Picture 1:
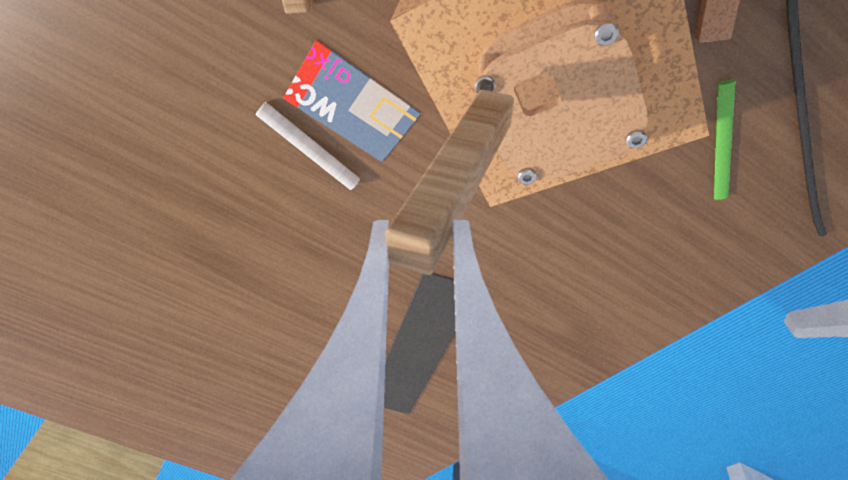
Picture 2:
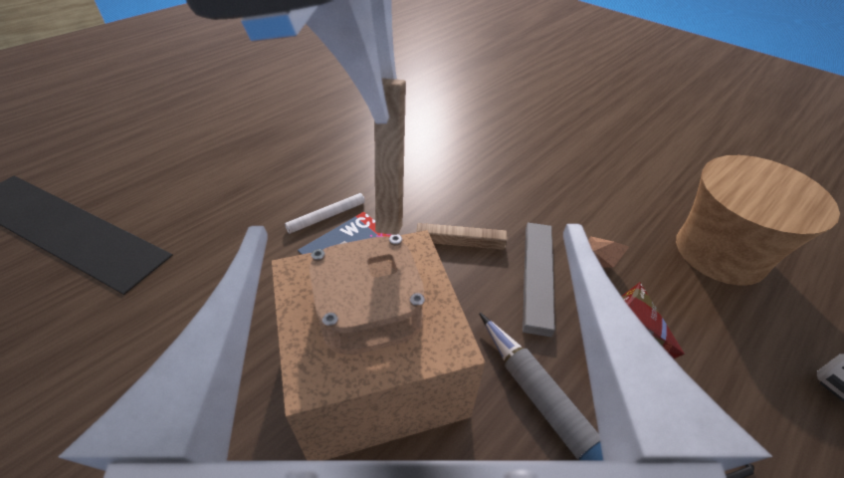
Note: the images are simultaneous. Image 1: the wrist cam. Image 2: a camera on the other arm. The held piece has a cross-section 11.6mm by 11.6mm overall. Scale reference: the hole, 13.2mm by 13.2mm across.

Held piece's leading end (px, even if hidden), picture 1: x=495, y=108
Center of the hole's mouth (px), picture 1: x=537, y=94
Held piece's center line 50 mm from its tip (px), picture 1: x=439, y=201
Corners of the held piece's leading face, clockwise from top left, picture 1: x=481, y=90, x=513, y=96, x=509, y=125, x=478, y=119
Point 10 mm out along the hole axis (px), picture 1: x=539, y=109
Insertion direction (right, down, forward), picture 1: [0.11, -0.67, 0.73]
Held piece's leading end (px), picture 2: x=389, y=229
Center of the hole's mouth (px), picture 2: x=382, y=265
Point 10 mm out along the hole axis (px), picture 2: x=381, y=251
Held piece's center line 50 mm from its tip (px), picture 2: x=389, y=128
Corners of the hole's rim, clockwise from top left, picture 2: x=366, y=258, x=391, y=253, x=398, y=272, x=371, y=278
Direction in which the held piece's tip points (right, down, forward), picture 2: [-0.04, 0.86, 0.51]
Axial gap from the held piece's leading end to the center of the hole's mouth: 11.8 mm
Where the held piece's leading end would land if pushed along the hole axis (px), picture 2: x=389, y=245
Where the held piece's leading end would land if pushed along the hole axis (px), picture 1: x=495, y=91
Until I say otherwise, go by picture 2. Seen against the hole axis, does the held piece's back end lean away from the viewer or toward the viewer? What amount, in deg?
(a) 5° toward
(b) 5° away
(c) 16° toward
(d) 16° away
d
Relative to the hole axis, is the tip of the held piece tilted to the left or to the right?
Left
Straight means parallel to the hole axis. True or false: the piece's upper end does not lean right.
false
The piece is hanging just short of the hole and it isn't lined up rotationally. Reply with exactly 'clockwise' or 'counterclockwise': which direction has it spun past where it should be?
clockwise
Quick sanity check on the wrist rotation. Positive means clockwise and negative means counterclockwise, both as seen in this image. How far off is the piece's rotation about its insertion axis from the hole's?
28°
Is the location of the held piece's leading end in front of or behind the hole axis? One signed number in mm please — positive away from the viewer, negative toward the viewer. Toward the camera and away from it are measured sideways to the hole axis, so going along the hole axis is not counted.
13.3
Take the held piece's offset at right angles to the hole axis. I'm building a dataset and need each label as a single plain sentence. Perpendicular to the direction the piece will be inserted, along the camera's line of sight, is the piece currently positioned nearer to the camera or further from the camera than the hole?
It is positioned further from the camera.
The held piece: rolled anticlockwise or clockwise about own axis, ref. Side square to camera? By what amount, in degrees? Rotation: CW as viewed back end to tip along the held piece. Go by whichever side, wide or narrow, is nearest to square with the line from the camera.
Clockwise, 14°
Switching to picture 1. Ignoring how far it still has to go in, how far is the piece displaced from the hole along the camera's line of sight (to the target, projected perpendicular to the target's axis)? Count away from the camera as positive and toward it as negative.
-2.8 mm
